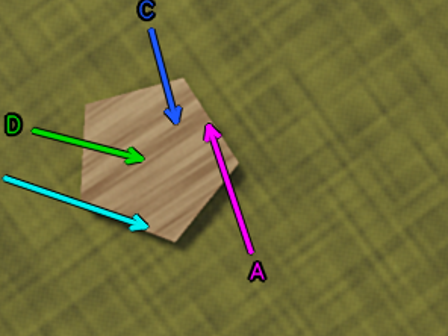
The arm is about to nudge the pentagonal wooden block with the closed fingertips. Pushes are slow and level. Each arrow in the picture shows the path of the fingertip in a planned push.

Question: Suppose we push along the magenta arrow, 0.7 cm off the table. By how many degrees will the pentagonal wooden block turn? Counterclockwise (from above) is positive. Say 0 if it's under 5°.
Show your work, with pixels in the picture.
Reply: The push goes from (251, 251) to (208, 126).
In the picture, it goes mostly up.
The center of mass is at (152, 158).
The push's line passes right of the center of mass.
Pushing up, right of the center of mass, turns it counterclockwise.
Answer: 37
